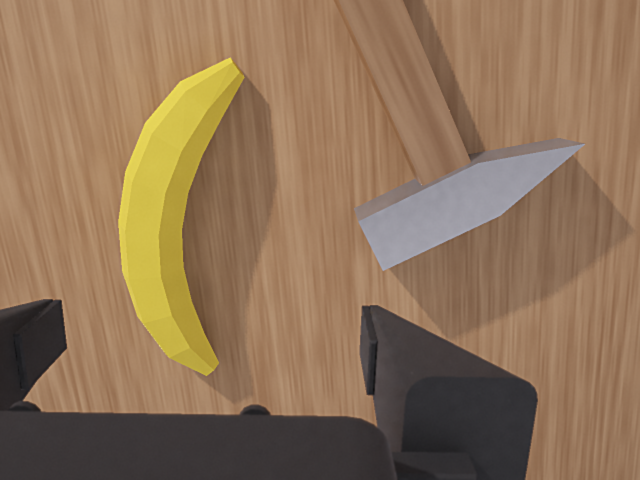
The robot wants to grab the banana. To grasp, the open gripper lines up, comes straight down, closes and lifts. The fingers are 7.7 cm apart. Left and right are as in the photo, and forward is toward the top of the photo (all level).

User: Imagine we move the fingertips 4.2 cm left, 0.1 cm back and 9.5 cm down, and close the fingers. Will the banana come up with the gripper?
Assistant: Yes

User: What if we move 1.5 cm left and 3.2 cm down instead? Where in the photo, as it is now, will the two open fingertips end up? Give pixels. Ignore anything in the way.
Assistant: (61, 281) and (304, 286)

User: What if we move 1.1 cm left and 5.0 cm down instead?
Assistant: (97, 263) and (318, 267)
